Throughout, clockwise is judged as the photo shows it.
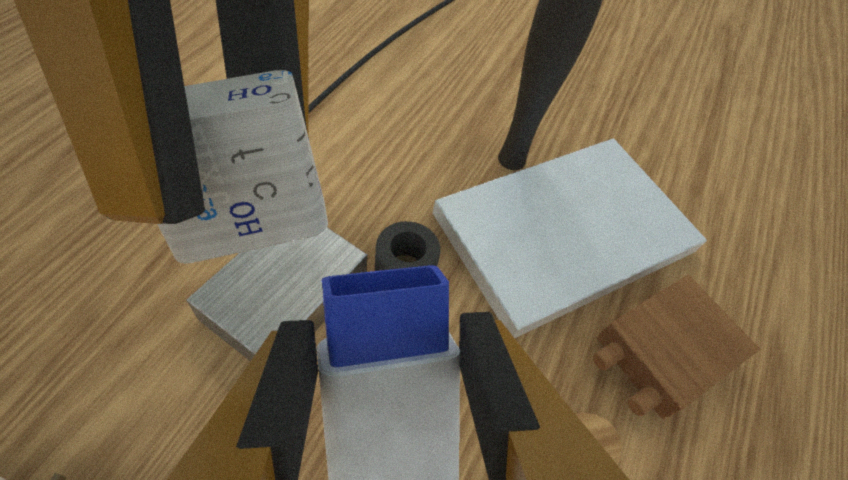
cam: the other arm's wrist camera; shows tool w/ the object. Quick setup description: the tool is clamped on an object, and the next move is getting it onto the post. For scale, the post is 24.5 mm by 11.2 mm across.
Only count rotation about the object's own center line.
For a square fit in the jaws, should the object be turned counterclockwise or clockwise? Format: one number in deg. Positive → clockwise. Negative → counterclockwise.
31

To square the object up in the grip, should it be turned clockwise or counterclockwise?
clockwise
